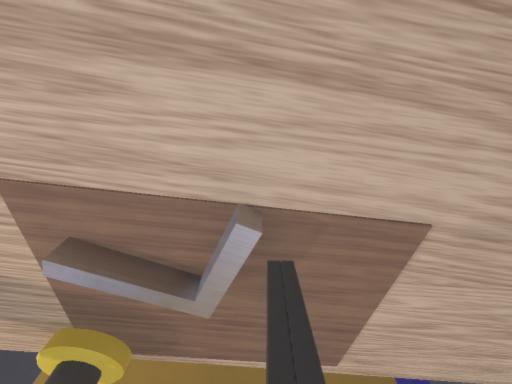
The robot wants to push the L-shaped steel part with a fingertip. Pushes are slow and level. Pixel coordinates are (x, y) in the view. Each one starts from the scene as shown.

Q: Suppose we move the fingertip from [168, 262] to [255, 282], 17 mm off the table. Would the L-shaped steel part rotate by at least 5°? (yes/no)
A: yes

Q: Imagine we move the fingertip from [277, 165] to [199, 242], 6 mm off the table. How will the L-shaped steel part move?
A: It slides along with almost no turn.

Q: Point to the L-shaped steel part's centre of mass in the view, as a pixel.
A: [174, 271]
